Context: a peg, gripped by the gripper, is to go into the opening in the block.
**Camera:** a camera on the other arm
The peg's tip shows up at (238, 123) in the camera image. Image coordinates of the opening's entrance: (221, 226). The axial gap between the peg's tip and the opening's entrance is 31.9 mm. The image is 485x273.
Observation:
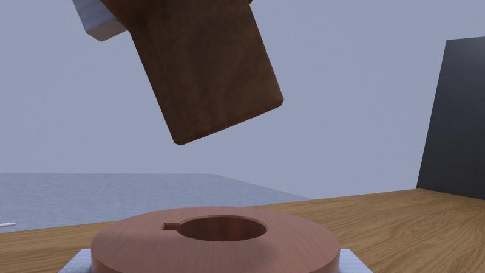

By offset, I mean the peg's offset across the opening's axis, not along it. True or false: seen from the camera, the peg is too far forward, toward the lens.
True

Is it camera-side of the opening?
Yes.

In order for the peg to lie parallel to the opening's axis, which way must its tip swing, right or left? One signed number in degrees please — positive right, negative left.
-21.5

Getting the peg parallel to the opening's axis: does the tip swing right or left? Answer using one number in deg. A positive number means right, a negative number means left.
-21.5

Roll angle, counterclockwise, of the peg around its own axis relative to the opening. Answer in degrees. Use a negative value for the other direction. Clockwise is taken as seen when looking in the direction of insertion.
-1.5

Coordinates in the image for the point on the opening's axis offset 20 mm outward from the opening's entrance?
(221, 162)

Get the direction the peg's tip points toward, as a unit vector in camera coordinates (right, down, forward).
[0.37, 0.93, 0.10]

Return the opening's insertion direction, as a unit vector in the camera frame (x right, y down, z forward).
[0.00, 0.99, 0.13]

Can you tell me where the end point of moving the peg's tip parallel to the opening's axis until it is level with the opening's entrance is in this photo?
(237, 233)
